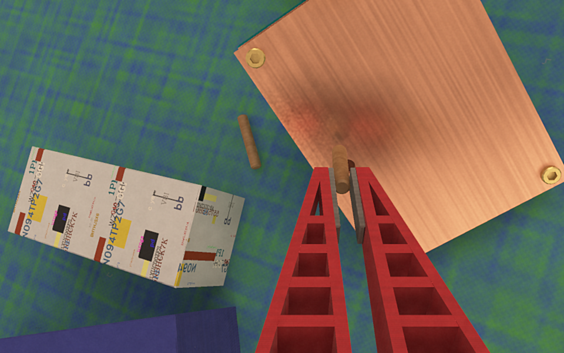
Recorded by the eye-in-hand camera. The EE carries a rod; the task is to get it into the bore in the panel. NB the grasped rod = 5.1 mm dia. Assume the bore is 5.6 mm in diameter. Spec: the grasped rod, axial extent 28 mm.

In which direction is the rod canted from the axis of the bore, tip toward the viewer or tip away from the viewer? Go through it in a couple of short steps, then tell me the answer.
If it were straight, the rod would be seen about 19° from end-on
It's seen about 24° from end-on
Its rear end leans 24 - 19 = 5° away from the viewer, so its tip points toward the viewer
Answer: toward
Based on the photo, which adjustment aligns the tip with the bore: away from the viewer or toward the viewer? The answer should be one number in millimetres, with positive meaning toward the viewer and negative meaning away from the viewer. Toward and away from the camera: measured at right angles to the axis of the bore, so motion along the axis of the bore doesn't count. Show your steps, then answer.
Tip at (339, 150), bore at (347, 166)
Gap along the axis ≈ 7.3 mm
Pushed straight in, it lands at (338, 144)
Its miss has a component of 23.8 px toward the viewer
Scale that way ≈ 2.57 px/mm
Offset = 23.8 / 2.57 = 9.3 mm
Answer: -9.3
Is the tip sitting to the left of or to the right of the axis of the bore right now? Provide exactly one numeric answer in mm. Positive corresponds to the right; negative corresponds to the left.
-2.1
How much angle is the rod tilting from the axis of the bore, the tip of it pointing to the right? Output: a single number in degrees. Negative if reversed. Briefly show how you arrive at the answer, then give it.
Tip at (339, 150)
20 mm back along its center line: (341, 176)
If it were straight, that would be at (342, 171)
The difference has a component of 1.9 px to the left
At about 3.2 px/mm, that's 1.9 / 3.2 = 0.6 mm
Its rear end leans asin(0.6 / 20) = 2° that way, so its tip points to the right
Answer: +2
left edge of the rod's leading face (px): (333, 151)
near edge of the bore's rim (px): (346, 159)
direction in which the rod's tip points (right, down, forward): [0.07, -0.45, 0.89]
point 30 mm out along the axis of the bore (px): (353, 200)
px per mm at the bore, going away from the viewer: 2.5
